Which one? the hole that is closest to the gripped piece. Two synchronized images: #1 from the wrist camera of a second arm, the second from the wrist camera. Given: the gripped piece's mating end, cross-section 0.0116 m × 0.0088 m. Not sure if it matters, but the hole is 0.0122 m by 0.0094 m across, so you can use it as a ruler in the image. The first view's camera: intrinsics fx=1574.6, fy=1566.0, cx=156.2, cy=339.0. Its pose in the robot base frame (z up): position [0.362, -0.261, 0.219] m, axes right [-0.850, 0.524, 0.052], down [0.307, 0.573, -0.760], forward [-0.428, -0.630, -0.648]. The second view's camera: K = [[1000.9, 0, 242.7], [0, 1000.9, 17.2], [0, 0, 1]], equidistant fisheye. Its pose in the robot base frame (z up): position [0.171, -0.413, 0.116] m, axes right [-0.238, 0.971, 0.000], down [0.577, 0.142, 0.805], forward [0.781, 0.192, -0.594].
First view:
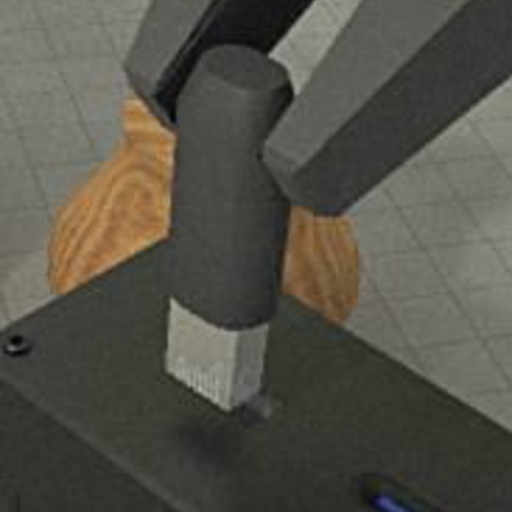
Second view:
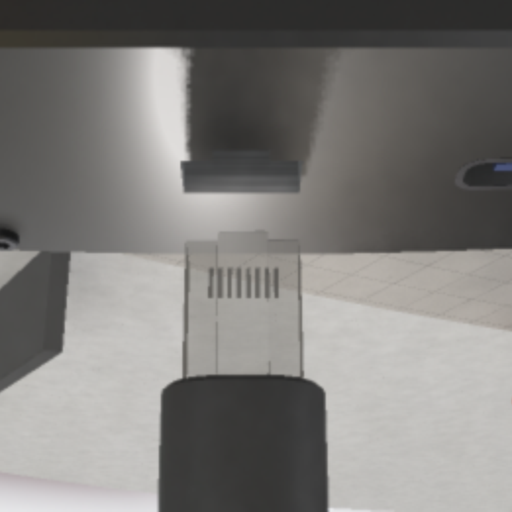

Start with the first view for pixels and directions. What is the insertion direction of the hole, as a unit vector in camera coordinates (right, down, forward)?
[-0.05, 0.76, 0.65]
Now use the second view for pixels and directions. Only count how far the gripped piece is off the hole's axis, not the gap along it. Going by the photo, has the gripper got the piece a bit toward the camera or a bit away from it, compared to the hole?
A bit away from the camera, 5.3 mm.
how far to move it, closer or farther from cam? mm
closer, 5.3 mm
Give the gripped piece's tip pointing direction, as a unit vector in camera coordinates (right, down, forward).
[0.00, -0.80, 0.59]
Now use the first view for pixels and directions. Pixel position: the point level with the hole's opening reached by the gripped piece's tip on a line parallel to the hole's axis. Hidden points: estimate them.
(209, 412)
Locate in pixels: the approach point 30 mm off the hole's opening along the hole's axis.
(253, 225)
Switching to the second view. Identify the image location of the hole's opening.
(241, 177)
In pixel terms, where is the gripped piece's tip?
(243, 251)
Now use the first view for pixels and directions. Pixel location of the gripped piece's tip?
(212, 381)
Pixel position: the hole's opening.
(234, 394)
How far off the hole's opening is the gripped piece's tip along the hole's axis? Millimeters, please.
6.0 mm
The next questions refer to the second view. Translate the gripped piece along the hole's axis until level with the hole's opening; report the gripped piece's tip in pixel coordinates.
(243, 200)
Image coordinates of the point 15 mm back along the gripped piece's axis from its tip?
(243, 389)
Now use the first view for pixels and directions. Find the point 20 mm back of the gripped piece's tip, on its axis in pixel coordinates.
(224, 266)
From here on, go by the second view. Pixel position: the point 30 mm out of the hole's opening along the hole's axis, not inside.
(241, 468)
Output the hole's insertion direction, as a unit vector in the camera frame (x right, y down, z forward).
[0.00, -0.80, 0.59]
